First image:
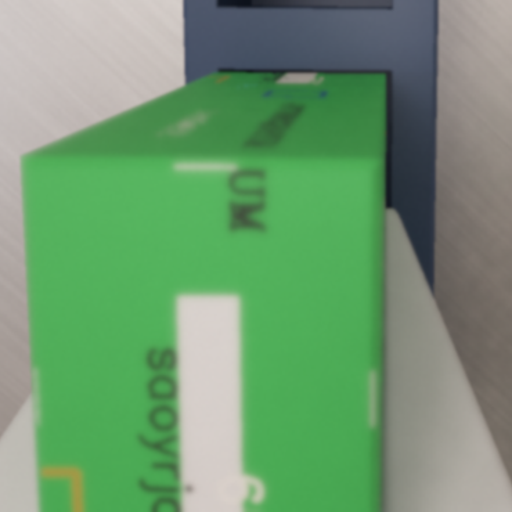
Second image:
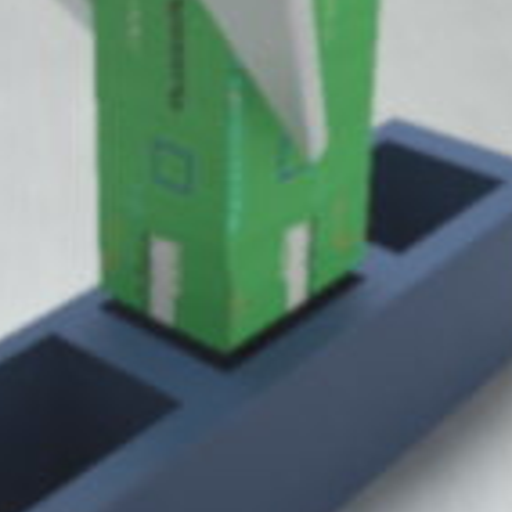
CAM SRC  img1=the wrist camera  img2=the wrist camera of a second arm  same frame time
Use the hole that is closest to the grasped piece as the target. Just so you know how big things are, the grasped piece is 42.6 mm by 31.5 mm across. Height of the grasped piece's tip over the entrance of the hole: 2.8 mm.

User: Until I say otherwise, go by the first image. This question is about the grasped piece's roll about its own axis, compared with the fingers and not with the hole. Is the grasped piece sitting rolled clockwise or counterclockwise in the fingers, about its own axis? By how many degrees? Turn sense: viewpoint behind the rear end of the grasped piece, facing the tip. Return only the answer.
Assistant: 0°

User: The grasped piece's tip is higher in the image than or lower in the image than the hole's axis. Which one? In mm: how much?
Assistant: 0.3 mm higher

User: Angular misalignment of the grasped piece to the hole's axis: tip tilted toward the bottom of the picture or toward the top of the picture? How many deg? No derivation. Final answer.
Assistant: 0°

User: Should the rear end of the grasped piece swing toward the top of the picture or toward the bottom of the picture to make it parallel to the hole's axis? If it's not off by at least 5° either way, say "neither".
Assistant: neither

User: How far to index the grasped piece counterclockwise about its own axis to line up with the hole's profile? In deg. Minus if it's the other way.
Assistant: 0

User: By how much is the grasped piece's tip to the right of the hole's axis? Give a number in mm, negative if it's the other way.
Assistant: -0.6
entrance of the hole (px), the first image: x=305, y=184
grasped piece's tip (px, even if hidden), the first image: x=301, y=186
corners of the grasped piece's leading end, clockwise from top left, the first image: x=219, y=76, x=381, y=78, x=379, y=291, x=223, y=290
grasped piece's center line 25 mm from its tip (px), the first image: x=284, y=221
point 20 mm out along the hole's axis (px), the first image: x=293, y=210
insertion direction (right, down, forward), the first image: [0.00, -0.13, 0.99]
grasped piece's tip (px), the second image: x=233, y=278
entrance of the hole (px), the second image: x=234, y=292
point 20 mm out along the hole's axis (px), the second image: x=236, y=202
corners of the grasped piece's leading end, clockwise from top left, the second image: x=105, y=292, x=240, y=214, x=356, y=264, x=224, y=352
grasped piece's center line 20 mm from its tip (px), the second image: x=235, y=187
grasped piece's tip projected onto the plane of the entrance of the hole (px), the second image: x=232, y=290
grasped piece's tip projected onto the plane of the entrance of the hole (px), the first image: x=302, y=182
